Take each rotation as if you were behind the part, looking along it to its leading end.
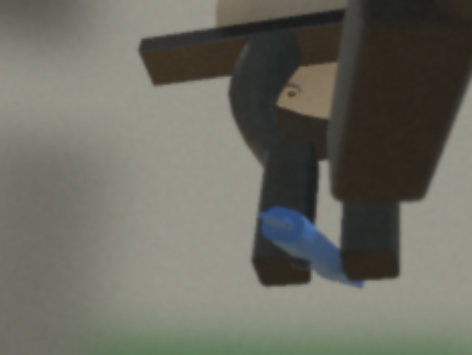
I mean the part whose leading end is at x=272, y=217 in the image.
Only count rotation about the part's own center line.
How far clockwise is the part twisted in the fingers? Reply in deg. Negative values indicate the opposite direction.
-18.0

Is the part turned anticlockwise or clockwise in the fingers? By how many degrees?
Anticlockwise, 18.0°

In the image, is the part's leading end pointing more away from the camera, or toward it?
Toward
